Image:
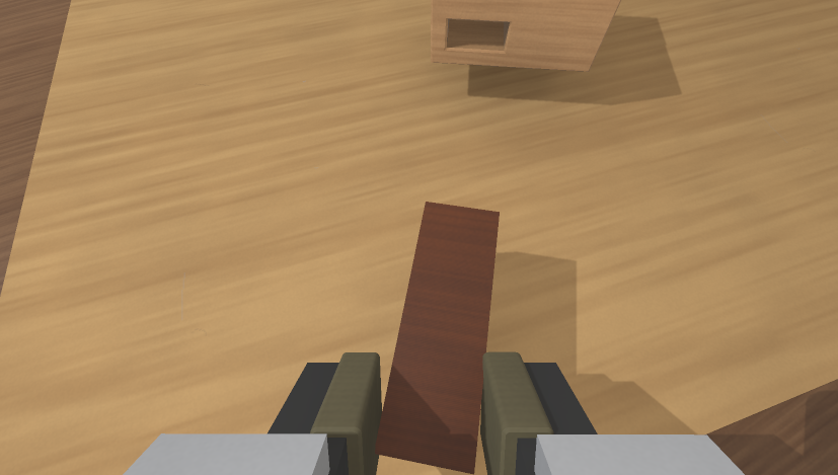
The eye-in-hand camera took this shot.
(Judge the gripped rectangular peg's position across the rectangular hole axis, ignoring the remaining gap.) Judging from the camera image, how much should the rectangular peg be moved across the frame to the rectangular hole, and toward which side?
2.3 mm toward the right
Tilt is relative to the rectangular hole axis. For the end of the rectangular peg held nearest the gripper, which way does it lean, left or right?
left
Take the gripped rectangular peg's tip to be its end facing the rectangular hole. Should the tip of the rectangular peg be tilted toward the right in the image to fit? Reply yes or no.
no
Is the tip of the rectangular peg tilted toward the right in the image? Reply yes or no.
yes
